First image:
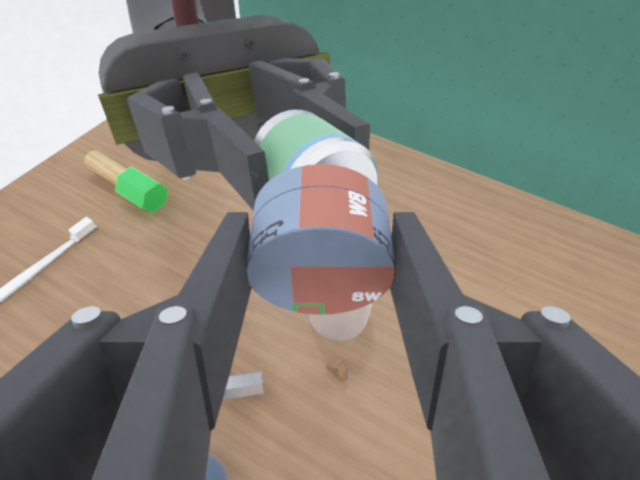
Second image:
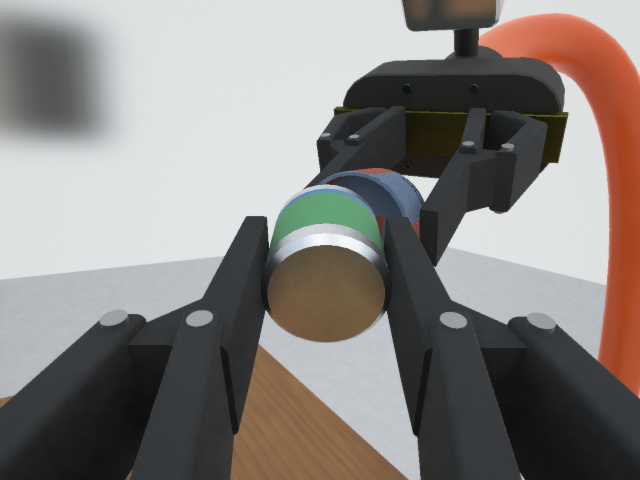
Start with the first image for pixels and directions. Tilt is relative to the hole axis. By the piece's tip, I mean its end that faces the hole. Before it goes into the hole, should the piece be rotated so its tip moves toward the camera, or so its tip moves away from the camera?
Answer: It should be rotated so its tip moves away from the camera.
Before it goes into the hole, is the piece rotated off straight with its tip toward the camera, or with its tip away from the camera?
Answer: It's rotated with its tip toward the camera.
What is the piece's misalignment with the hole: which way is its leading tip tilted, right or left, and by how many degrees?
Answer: Right, 28 degrees
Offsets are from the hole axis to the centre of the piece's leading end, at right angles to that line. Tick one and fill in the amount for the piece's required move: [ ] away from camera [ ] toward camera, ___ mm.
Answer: Away from camera, 1 mm
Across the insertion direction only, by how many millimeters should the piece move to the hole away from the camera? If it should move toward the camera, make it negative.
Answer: +1 mm
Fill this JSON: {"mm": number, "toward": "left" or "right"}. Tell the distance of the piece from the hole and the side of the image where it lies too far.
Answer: {"mm": 6, "toward": "right"}
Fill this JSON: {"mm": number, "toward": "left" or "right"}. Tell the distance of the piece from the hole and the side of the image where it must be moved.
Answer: {"mm": 6, "toward": "left"}
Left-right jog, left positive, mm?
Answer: 6 mm
